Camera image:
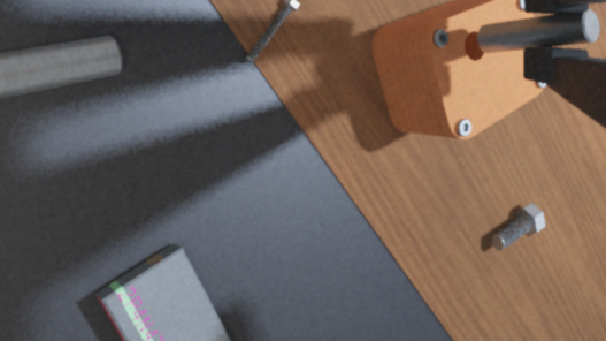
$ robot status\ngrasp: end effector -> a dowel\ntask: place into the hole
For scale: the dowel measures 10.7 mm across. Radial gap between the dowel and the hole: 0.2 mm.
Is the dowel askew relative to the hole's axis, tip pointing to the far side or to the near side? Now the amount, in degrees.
5° to the near side
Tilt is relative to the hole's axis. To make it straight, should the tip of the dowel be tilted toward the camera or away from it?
The tip should be tilted 5° away from the camera.
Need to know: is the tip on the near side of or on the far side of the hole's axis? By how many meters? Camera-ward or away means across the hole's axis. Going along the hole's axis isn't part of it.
0.003 m to the near side
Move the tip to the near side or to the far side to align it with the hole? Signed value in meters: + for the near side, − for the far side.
-0.003
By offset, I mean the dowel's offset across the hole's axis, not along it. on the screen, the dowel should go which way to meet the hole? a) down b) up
a
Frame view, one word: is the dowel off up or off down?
up
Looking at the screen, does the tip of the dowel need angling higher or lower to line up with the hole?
Higher
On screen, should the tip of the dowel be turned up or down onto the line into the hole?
up
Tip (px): [485, 39]
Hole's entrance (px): [475, 46]
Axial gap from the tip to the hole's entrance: 0.008 m
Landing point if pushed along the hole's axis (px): [469, 39]
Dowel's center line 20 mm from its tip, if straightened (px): [528, 36]
